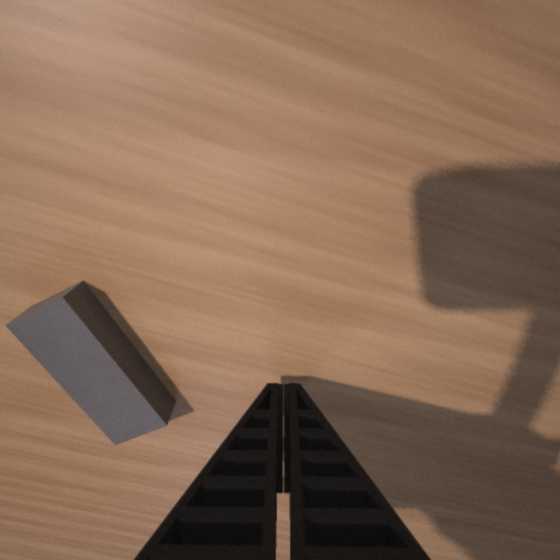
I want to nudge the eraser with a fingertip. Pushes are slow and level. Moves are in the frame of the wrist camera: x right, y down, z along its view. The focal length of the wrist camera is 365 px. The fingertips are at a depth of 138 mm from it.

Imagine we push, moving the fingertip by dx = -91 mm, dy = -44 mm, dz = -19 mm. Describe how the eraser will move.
It slides, and turns counterclockwise by about 25° (seen from above).

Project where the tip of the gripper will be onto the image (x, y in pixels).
(4, 283)

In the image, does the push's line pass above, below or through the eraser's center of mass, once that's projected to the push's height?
Above it
